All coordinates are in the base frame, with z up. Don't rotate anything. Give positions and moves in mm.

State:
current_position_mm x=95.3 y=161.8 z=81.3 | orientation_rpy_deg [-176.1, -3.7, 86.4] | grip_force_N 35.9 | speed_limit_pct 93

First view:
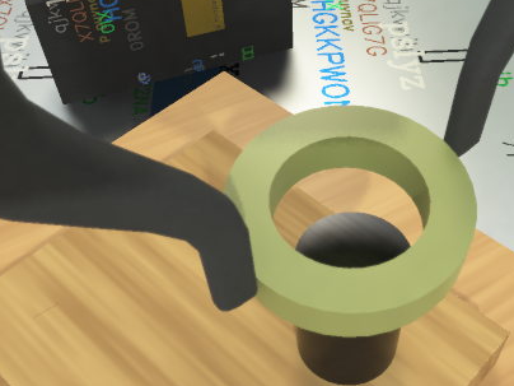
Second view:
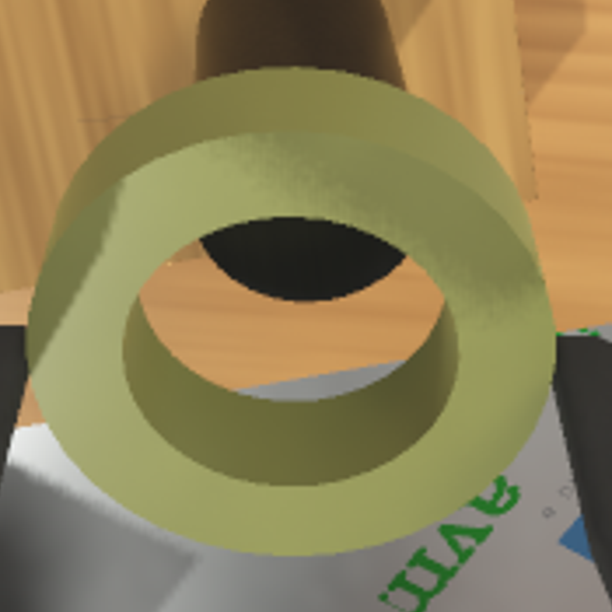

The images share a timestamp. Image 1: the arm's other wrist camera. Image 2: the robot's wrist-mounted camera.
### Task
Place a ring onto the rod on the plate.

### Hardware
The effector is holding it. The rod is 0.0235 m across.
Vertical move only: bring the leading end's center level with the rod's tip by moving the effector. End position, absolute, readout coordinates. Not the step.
x=95.3 y=161.8 z=69.6
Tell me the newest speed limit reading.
93%
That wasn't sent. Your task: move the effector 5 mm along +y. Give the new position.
x=95.3 y=166.8 z=81.3
